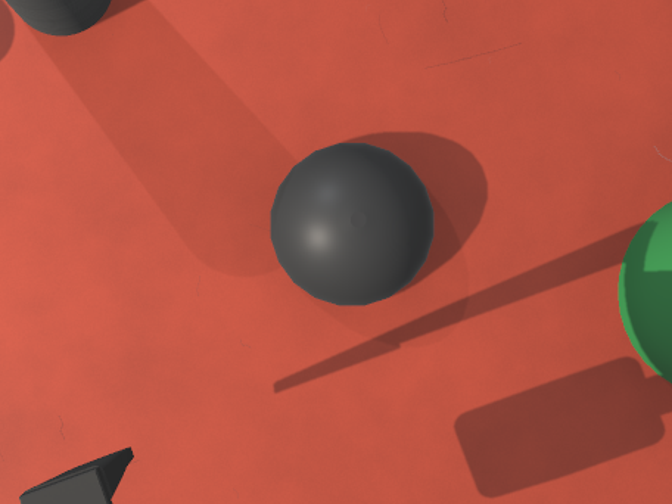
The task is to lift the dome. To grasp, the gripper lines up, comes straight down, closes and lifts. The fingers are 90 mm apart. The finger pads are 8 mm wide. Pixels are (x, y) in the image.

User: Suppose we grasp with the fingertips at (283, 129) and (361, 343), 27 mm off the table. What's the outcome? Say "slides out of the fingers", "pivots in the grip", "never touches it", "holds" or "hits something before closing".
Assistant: slides out of the fingers
